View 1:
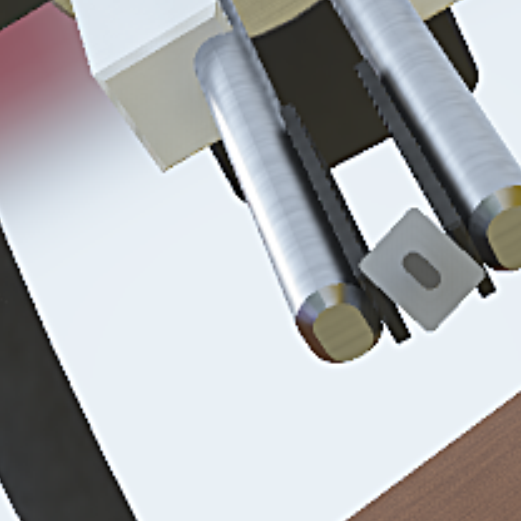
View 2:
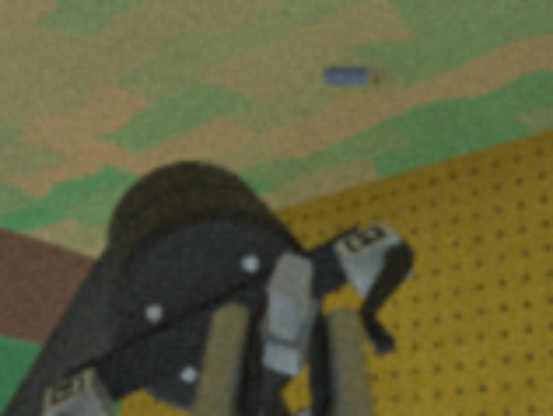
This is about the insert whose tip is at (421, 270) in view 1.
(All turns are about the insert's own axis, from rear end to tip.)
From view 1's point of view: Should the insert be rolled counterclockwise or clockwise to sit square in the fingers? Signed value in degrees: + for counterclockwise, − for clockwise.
-18

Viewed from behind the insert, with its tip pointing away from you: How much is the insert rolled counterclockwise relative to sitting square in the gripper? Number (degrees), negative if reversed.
-18

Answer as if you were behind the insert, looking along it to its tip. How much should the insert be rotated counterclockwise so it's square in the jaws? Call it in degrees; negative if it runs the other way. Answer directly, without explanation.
18
